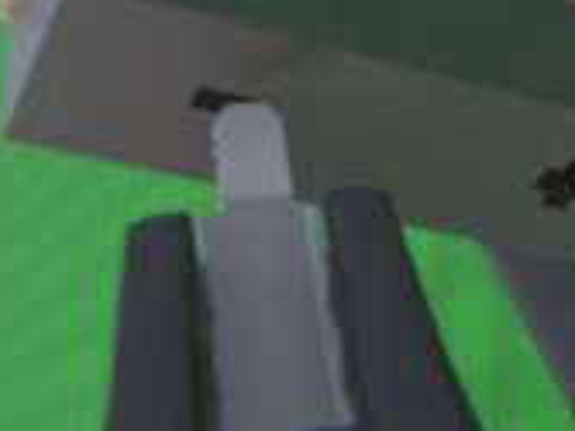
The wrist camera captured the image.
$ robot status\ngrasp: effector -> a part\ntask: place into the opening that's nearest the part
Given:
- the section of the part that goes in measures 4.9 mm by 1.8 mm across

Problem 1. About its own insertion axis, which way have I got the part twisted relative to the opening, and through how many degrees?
Counterclockwise, through 24 degrees.

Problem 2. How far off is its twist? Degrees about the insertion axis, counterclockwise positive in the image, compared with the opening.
+24

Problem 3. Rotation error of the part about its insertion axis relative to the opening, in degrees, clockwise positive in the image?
-24

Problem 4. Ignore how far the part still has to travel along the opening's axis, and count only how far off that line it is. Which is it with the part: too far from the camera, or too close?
Too close to the camera, 1.7 mm.

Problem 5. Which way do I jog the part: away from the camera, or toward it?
away

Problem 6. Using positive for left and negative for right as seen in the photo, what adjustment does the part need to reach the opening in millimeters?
+1.4 mm

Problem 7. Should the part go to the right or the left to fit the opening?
It should go to the left.

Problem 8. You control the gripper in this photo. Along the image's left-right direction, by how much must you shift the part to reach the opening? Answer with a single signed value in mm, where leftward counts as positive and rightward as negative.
+1.4 mm
